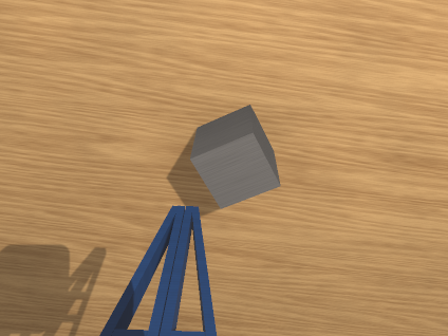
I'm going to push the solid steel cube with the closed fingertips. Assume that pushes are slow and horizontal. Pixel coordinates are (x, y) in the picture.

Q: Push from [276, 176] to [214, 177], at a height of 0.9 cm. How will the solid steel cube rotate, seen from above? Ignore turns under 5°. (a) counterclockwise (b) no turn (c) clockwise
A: c
